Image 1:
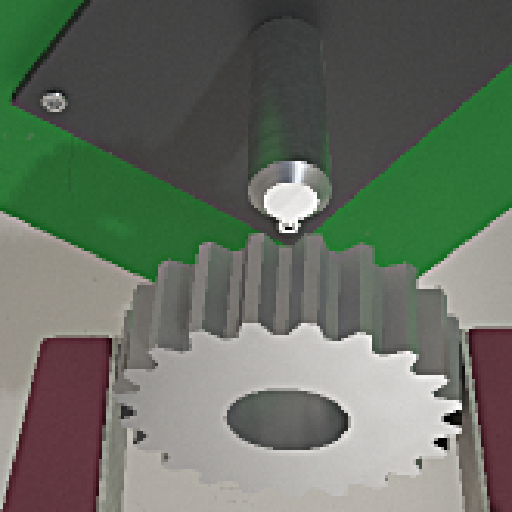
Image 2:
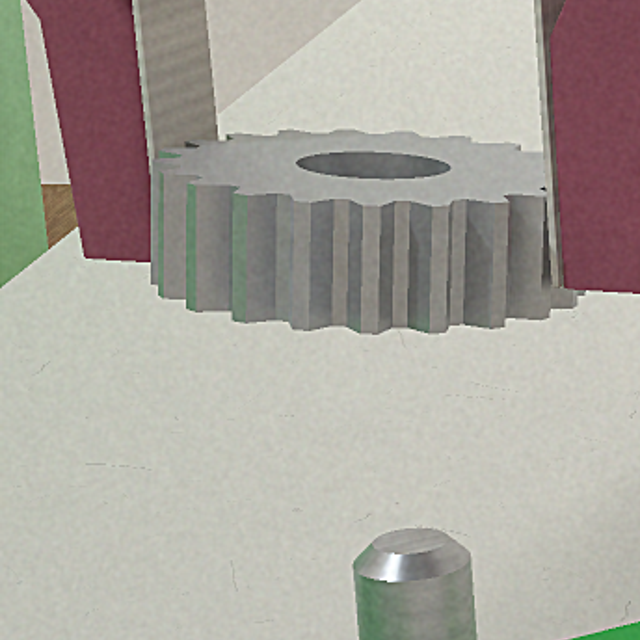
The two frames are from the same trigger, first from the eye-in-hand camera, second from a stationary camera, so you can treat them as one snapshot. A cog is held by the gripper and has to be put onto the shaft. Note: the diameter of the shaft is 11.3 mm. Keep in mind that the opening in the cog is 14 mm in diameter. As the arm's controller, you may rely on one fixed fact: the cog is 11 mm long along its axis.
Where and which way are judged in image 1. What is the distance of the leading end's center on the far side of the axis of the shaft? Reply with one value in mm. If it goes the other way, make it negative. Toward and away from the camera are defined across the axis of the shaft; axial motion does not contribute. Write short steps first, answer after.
Image 1: leading end at (292, 337), shaft at (290, 201)
Image 2: leading end at (371, 285), shaft at (410, 540)
Let g be the gap along the axis, d the offset away from image 1's camera, and s the offset to the right in image 1
s ≈ -0.2 mm
In image 1 it looks 16.0 mm out along the axis: 0.71 g + 0.71 d = 16.0
In image 2 it looks 24.0 mm out along the axis: 0.94 g + 0.3 d + 0.16 s = 24.0
Solving: g = 27.0 mm, d = -4.5 mm
So: -4.5
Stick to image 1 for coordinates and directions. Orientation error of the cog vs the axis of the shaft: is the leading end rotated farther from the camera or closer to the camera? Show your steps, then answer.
Leading end at (292, 337)
10 mm back along its center line: (288, 411)
If it were straight, that would be at (293, 407)
The difference has a component of 4.1 px farther from the camera
At about 5.06 px/mm, that's 4.1 / 5.06 = 0.8 mm
Its back end leans asin(0.8 / 10) = 5° that way, so its leading end points closer to the camera
So: Closer
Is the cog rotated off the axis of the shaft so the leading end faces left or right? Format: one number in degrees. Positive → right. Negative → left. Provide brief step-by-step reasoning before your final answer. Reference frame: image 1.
Leading end at (292, 337)
10 mm back along its center line: (288, 411)
If it were straight, that would be at (293, 407)
The difference has a component of 5.8 px left
At about 8.85 px/mm, that's 5.8 / 8.85 = 0.7 mm
Its back end leans asin(0.7 / 10) = 4° that way, so its leading end points right
So: 4
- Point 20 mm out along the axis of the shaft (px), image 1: (293, 315)
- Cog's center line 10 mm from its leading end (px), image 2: (373, 179)
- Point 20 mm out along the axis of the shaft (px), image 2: (395, 342)
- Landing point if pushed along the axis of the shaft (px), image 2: (392, 555)
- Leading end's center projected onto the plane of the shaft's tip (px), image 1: (288, 179)
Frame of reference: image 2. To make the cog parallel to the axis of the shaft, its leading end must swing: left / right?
Right
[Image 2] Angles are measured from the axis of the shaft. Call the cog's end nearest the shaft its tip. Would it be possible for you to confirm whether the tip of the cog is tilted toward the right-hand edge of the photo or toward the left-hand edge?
It is tilted toward the left-hand edge.
